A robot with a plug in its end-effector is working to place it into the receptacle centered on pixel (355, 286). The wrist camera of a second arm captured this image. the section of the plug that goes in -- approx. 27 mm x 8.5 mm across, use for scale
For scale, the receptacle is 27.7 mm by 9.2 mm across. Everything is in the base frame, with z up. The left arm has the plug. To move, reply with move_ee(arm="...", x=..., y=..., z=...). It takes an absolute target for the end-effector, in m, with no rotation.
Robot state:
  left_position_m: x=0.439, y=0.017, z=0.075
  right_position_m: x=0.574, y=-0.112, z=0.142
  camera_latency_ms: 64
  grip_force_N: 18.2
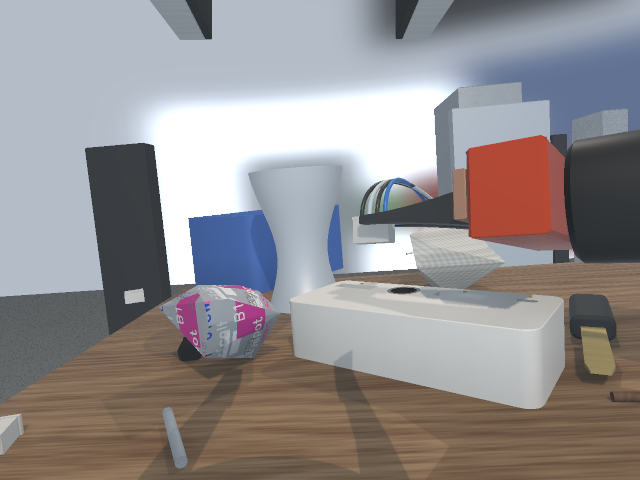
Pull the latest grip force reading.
18.2 N

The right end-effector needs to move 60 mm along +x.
move_ee(arm="right", x=0.634, y=-0.112, z=0.142)
